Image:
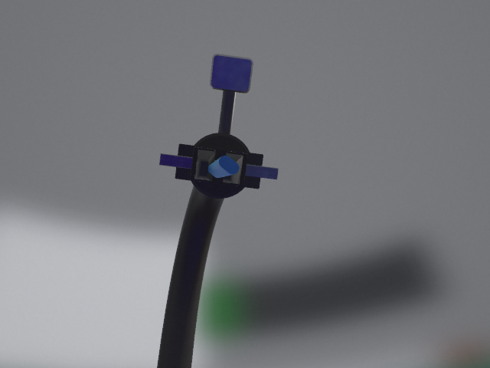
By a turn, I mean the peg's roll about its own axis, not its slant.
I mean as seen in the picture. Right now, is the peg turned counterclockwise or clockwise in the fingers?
Clockwise
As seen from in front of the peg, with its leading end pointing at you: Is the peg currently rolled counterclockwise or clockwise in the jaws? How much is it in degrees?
31° clockwise
